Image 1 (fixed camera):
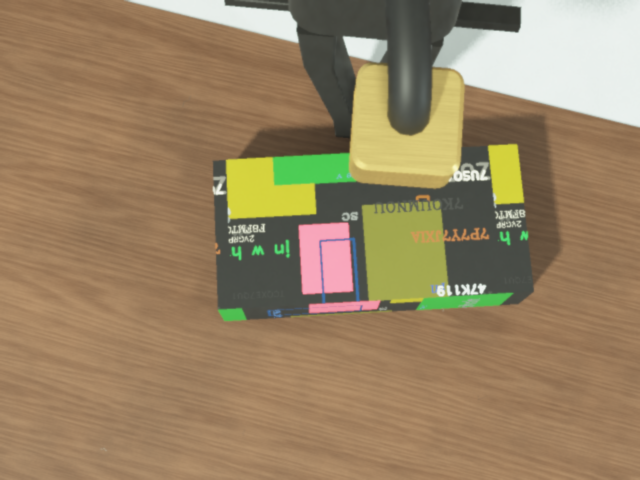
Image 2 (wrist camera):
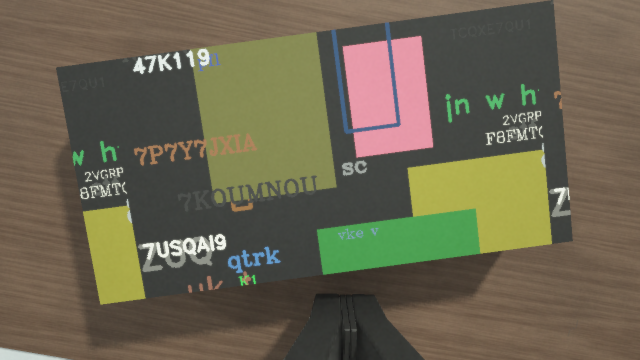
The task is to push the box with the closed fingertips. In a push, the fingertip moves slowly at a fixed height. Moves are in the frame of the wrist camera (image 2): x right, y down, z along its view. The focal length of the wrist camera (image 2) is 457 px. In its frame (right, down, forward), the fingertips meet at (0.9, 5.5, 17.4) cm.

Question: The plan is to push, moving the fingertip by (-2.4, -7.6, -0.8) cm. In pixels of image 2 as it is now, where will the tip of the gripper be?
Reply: (278, 120)

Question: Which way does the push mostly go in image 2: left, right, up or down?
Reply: up

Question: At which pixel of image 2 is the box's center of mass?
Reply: (320, 154)

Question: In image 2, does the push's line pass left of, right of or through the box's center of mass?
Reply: Left of it

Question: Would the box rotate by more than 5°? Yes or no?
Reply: Yes

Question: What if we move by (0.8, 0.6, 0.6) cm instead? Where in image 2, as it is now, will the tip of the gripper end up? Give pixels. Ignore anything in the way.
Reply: (362, 333)

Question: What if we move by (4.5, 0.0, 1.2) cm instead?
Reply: (454, 314)

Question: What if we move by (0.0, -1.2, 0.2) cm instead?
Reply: (344, 291)

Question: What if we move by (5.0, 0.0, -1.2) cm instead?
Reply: (488, 334)
